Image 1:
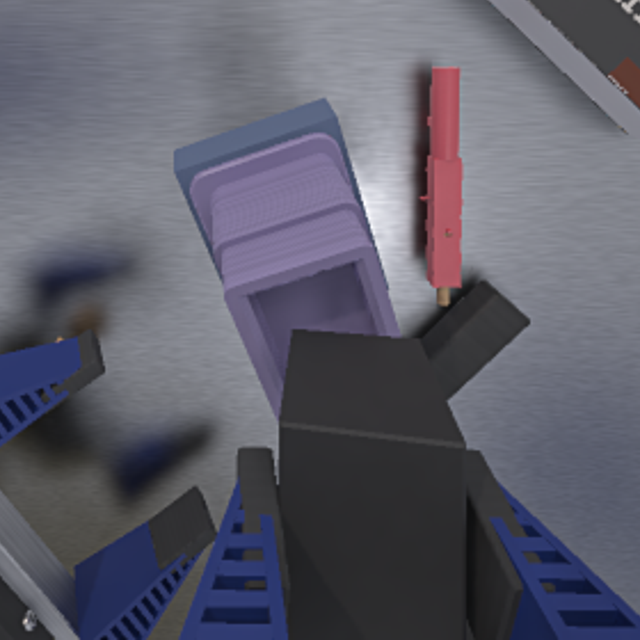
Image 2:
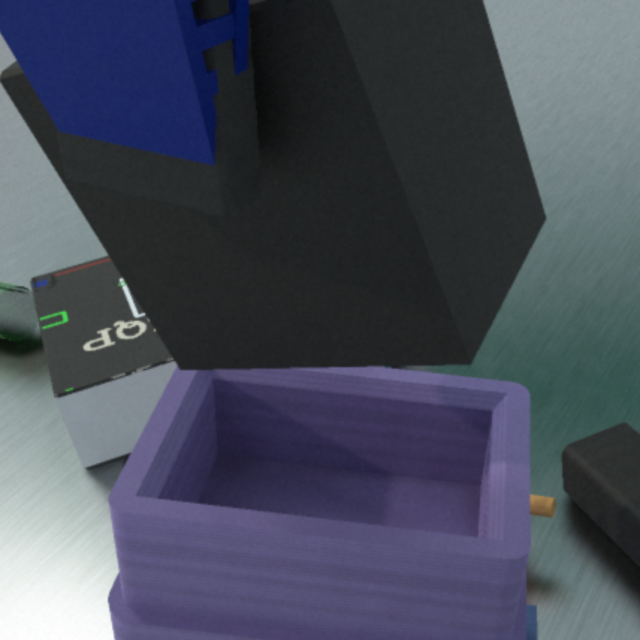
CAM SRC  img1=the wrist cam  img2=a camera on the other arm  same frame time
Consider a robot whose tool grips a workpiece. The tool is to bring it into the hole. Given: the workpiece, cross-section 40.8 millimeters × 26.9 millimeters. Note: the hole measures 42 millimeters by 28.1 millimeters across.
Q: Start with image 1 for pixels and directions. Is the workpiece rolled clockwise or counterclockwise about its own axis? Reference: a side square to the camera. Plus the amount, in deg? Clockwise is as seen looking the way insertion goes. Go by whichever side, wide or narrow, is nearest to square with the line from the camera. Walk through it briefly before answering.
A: Across its leading end, its midline runs from [294, 418] to [415, 432]
Square to the camera, that would run from [294, 424] to [415, 425]
So it's rolled about 6° clockwise
Answer: clockwise, 6°
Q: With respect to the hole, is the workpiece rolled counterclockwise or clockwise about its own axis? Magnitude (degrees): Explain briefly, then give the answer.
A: Across its leading end, its midline runs from [294, 418] to [415, 432]
Matched to the hole, that would run from [297, 436] to [412, 412]
So it's rolled about 18° clockwise
Answer: clockwise, 18°
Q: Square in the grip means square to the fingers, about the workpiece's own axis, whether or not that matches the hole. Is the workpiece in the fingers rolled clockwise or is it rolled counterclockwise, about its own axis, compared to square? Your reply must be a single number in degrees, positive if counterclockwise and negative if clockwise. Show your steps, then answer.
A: Across its leading end, its midline runs from [294, 418] to [415, 432]
Square in the fingers, that would run from [294, 417] to [415, 432]
So it's rolled about 1° counterclockwise
Answer: 1
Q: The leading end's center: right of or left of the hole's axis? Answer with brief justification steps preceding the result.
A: Leading end at [353, 425], hole at [325, 347]
Gap along the axis ≈ 21.4 mm
Pushed straight in, it lands at [331, 352]
Its miss has a component of 4.1 px right
Scale that way ≈ 3.89 px/mm
Offset = 4.1 / 3.89 = 1.1 mm
Answer: right
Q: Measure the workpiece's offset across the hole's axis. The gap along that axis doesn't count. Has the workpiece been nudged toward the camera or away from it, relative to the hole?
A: Away from it
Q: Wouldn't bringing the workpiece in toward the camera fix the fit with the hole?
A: Yes
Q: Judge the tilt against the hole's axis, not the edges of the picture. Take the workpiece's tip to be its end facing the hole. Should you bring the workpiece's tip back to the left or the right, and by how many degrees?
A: The left, 6°
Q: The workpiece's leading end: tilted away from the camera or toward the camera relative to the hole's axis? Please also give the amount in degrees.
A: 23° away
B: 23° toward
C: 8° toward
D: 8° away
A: A
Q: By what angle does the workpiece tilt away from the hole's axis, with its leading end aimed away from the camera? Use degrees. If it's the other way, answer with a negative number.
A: 23
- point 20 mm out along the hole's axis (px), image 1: [345, 413]
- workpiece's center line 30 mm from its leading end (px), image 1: [363, 524]
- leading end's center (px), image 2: [360, 299]
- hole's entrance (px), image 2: [337, 440]
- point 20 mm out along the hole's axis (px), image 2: [342, 311]
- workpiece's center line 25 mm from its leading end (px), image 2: [276, 112]
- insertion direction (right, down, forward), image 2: [-0.06, 0.79, 0.61]
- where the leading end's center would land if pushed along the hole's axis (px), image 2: [354, 437]
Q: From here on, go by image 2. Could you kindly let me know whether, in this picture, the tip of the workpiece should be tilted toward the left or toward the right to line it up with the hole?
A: The tip should be tilted toward the left.
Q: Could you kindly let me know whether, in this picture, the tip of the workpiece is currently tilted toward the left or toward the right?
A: The tip is tilted toward the right.
